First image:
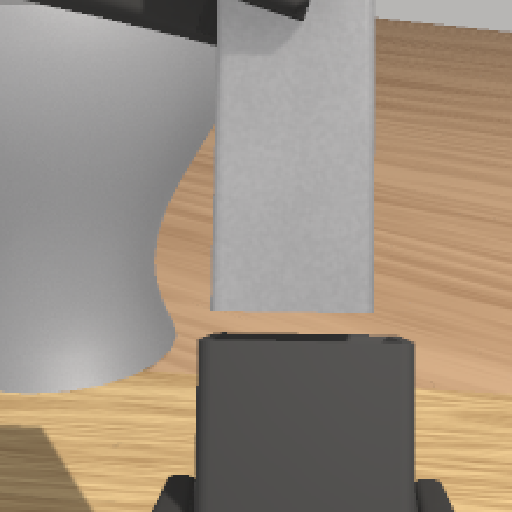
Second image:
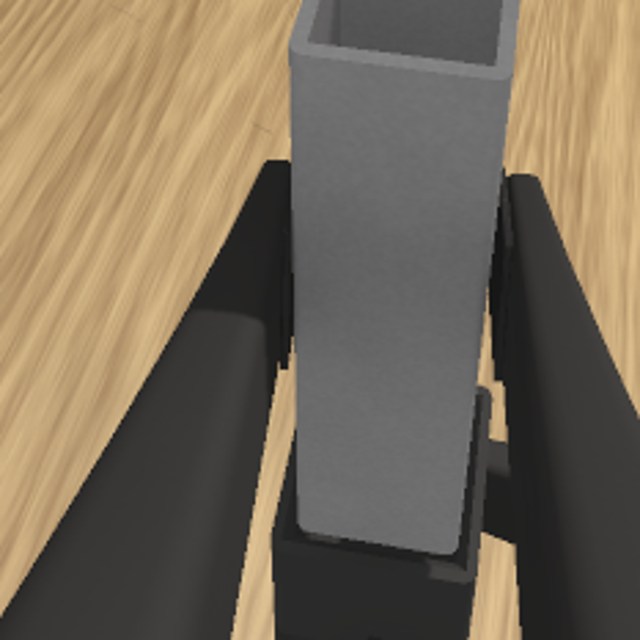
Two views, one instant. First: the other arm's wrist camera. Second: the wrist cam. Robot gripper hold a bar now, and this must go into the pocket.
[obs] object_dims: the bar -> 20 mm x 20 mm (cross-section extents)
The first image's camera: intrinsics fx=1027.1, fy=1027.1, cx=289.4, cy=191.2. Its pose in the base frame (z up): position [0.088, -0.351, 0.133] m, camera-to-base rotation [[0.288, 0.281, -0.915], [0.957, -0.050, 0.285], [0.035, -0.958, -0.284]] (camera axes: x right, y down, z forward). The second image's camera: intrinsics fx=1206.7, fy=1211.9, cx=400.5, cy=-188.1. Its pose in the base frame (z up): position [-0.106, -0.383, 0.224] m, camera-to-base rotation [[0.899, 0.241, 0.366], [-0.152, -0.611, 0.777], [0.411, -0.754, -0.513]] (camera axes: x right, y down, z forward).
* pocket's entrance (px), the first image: [306, 337]
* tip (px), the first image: [292, 311]
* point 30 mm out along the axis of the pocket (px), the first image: [309, 111]
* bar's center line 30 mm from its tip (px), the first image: [296, 85]
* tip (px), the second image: [388, 462]
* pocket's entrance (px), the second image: [387, 463]
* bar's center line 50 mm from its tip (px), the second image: [402, 202]
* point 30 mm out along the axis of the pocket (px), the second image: [394, 322]
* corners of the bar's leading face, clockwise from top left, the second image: [327, 379], [472, 402], [457, 557], [295, 529]
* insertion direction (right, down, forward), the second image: [-0.04, 0.84, 0.54]
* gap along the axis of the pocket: 3.4 mm
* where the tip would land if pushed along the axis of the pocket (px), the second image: [387, 477]
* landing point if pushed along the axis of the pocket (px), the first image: [292, 337]
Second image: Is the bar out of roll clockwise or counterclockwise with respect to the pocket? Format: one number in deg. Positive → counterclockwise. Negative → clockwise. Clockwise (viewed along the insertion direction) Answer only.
0
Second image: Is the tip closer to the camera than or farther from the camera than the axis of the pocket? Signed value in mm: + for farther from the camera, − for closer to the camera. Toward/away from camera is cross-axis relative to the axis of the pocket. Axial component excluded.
-1.8
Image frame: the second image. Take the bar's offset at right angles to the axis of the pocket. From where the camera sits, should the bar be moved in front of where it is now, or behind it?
behind
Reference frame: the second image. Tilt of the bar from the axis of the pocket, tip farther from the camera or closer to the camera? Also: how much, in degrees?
0 degrees
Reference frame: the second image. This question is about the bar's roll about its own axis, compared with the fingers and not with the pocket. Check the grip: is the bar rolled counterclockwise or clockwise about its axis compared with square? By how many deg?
clockwise, 6 degrees
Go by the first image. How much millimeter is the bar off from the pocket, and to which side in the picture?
1.8 mm to the left
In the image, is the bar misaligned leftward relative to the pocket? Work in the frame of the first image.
Yes
